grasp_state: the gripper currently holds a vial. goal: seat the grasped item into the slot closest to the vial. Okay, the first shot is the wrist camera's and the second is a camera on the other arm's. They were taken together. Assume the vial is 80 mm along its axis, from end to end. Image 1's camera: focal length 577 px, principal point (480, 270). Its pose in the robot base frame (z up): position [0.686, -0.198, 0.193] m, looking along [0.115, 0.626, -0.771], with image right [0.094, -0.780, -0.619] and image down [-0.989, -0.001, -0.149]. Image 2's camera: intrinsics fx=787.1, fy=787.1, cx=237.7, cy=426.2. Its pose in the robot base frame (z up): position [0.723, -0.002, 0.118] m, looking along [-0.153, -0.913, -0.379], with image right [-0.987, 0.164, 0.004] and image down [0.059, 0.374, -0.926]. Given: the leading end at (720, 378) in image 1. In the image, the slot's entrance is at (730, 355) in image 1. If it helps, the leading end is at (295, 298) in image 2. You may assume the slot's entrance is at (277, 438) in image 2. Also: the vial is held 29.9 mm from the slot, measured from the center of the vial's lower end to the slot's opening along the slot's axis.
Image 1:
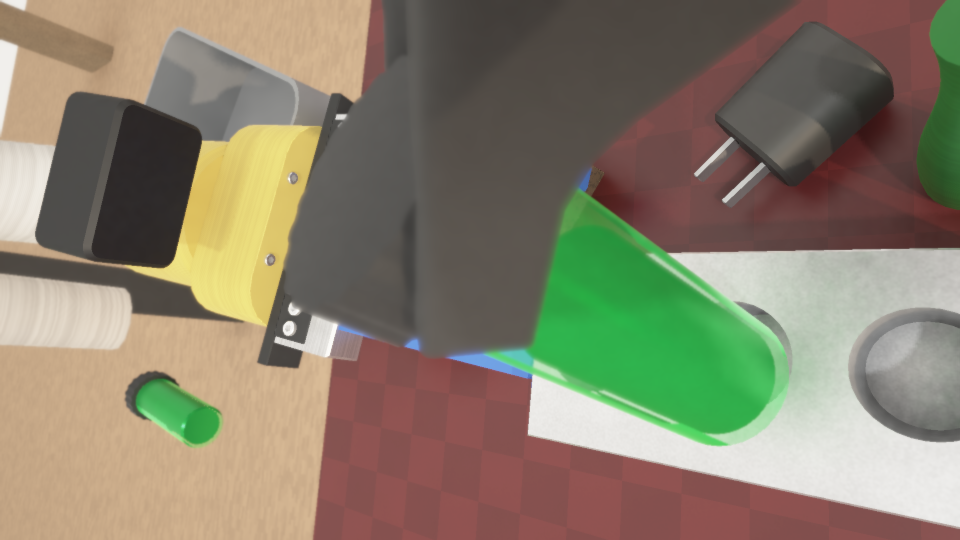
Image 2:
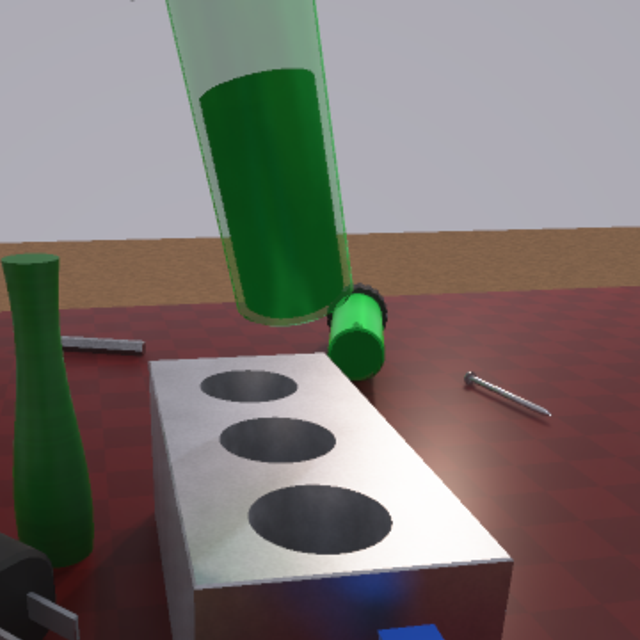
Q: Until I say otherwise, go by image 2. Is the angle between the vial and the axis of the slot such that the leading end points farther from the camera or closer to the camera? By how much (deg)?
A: 16 deg farther

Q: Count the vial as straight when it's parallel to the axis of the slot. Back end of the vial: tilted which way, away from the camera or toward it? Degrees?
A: Toward the camera, 16°

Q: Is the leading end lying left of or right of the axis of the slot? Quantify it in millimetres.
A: 3 mm right

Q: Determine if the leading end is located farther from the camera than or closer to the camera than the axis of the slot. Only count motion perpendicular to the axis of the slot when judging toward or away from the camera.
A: Farther

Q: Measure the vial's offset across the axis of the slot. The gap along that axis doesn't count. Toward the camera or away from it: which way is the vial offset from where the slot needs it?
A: Away
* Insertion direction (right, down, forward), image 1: [0.62, 0.15, 0.77]
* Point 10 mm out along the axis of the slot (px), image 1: (718, 354)

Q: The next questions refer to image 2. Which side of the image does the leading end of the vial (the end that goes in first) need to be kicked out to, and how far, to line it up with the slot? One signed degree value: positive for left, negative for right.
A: 11°

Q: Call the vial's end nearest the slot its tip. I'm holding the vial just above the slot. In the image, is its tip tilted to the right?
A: Yes
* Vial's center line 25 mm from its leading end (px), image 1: (644, 335)
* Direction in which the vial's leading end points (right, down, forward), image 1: [0.73, 0.38, 0.57]
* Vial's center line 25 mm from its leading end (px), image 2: (274, 187)
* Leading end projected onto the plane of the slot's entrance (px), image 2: (291, 426)
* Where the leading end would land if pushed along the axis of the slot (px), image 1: (759, 378)
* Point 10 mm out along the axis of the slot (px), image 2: (278, 396)

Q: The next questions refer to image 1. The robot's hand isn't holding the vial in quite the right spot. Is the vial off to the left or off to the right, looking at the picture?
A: It's off to the right.

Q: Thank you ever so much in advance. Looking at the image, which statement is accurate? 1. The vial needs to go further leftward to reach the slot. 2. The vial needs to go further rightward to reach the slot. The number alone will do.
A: 1

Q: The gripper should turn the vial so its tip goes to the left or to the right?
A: So the tip goes to the left.

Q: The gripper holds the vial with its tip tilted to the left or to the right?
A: The tip is tilted to the right.
